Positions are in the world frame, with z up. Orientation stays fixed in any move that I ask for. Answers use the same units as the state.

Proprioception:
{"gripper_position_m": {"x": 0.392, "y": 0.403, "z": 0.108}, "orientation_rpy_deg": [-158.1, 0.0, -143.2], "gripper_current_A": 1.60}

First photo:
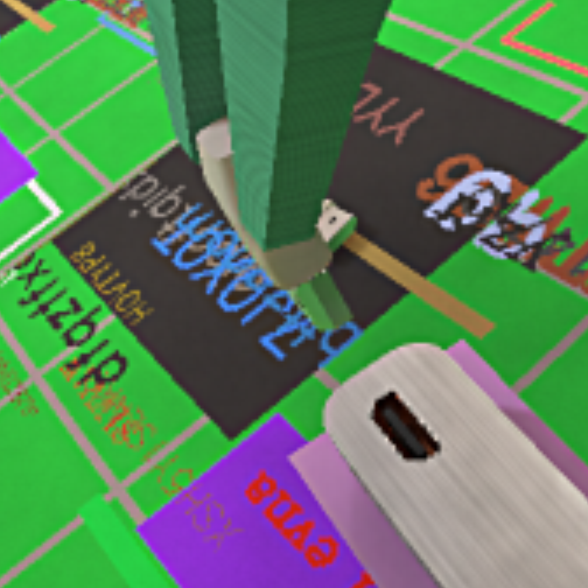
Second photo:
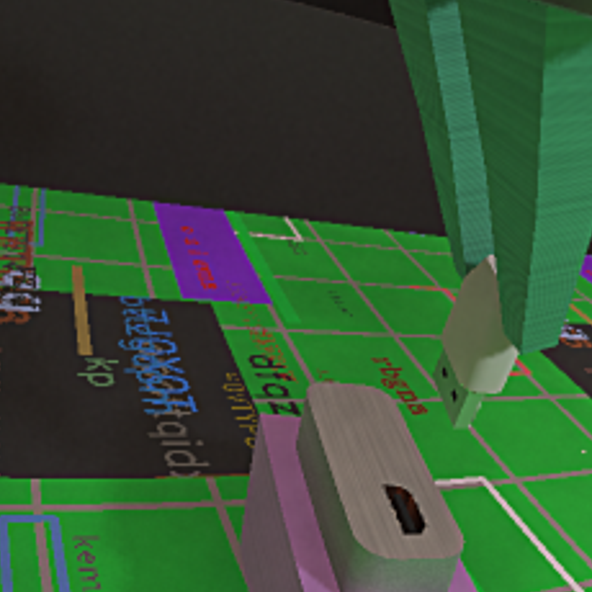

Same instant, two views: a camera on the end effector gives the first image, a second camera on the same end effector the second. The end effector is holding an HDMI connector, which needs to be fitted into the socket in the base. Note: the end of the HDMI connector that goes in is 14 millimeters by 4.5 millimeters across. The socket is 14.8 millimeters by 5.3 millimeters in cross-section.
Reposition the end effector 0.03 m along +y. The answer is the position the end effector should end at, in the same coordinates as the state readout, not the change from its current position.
{"x": 0.392, "y": 0.433, "z": 0.108}
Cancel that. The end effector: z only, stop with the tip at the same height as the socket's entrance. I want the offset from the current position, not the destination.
{"x": 0.000, "y": 0.000, "z": -0.027}
